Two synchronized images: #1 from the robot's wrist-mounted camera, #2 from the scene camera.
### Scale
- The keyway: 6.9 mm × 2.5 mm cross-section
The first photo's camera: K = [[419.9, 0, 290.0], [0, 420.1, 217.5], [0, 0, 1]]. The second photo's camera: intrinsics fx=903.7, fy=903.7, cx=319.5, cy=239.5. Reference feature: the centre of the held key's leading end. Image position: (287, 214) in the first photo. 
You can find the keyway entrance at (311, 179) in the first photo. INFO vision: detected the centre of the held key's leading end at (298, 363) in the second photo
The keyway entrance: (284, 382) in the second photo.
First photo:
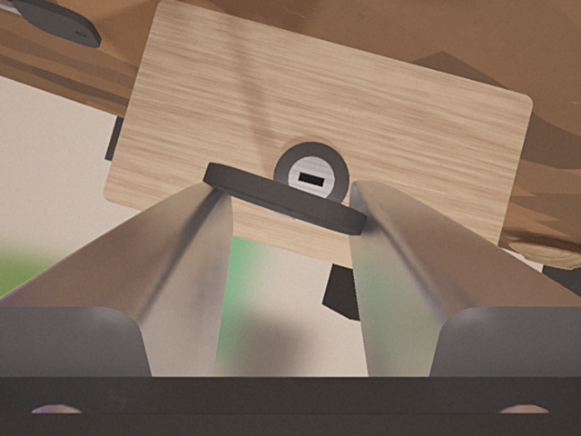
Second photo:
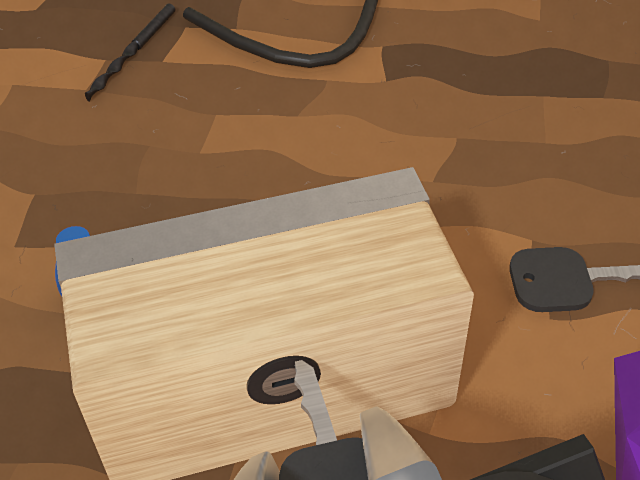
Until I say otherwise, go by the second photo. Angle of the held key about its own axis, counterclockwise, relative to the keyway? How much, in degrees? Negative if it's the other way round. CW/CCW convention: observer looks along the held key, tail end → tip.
-3
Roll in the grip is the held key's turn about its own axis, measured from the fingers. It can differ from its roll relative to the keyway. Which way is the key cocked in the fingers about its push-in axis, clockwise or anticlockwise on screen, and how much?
clockwise, 19°
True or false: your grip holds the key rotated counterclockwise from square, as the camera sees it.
False
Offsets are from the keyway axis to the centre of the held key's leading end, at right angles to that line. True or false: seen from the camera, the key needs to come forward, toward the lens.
False
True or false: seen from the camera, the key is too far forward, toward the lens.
True
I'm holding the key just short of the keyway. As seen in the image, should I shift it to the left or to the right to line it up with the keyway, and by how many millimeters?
To the left, 5 mm
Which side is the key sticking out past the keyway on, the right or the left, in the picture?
right
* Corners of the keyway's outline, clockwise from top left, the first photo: (300, 171), (325, 178), (322, 187), (297, 180)
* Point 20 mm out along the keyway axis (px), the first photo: (315, 167)
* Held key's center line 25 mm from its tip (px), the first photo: (286, 207)
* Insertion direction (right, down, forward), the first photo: [0.00, 0.04, 1.00]
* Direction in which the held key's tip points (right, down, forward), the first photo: [0.00, 0.04, 1.00]
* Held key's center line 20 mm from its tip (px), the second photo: (318, 427)
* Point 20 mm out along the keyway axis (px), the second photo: (303, 445)
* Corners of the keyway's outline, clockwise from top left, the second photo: (271, 382), (296, 376), (296, 381), (272, 387)
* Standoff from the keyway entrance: 2 mm
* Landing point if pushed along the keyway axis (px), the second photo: (296, 356)
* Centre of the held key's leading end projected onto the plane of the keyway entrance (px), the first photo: (287, 214)
